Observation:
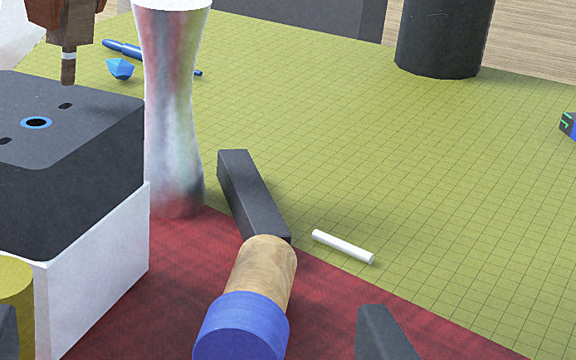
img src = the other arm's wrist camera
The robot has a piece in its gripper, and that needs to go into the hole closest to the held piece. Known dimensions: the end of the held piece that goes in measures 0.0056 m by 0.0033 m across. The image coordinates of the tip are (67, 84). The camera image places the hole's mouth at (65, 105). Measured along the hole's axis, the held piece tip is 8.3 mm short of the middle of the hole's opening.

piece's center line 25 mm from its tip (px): (71, 11)
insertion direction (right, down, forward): [-0.04, 0.87, 0.49]
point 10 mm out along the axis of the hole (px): (64, 79)
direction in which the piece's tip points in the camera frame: [-0.11, 0.92, 0.37]
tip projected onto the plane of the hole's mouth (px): (68, 106)
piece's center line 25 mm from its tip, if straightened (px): (64, 13)
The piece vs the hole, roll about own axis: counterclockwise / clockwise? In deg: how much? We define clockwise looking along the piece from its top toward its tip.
Unclear from this view: probably between 12° clockwise and 17° counterclockwise. A closer look or another angle would help.
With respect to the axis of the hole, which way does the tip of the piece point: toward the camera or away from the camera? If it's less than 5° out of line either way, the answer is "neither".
toward
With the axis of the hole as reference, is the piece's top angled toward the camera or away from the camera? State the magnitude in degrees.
away, 7°
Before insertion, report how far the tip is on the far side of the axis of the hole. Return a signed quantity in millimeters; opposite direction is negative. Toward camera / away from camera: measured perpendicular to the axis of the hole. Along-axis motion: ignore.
-1
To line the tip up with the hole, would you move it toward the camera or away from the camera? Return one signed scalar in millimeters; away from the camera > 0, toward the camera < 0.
1
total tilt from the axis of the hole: 9°
